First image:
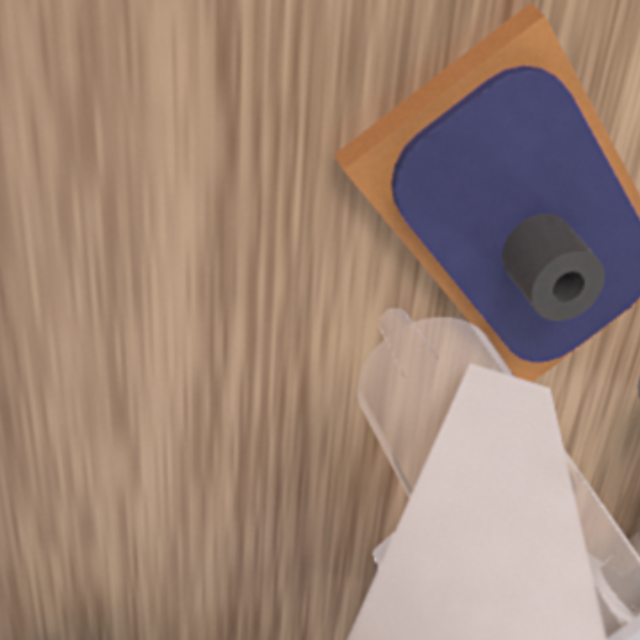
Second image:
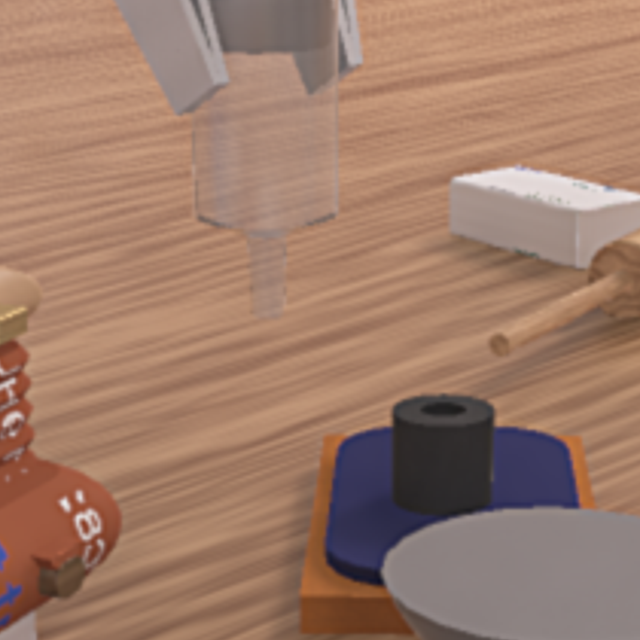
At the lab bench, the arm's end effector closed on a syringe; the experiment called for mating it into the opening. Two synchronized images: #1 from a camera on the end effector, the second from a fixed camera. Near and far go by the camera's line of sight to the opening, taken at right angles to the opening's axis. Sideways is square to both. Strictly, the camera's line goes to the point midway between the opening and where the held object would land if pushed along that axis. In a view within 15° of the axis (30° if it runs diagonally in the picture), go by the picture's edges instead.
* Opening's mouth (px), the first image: (568, 286)
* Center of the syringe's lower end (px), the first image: (392, 321)
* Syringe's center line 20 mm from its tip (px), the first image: (439, 398)
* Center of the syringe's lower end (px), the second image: (267, 314)
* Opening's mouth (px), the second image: (443, 409)
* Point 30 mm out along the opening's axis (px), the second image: (448, 191)
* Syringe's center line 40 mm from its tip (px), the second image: (263, 33)
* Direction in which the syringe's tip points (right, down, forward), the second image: [0.02, 0.90, 0.43]
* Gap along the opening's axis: 7.0 mm
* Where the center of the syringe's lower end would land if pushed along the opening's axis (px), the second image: (268, 360)
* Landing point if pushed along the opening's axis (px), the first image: (378, 296)
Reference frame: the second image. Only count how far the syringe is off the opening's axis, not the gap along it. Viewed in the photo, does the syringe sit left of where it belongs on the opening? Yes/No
Yes
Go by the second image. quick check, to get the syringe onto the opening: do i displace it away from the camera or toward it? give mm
toward the camera, 24.0 mm
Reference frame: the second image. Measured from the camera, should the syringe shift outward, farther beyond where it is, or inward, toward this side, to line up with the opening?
Inward
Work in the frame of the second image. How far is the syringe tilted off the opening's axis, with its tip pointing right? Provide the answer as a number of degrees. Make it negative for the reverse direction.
-0.1
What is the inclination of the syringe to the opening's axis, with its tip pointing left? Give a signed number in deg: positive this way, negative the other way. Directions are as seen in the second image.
0.1
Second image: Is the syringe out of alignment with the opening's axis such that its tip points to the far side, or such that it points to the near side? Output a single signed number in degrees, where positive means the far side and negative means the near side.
-0.1
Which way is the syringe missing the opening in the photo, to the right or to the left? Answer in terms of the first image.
It's missing it to the left.
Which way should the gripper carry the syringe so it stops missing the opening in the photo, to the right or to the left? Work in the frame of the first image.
It should carry it to the right.
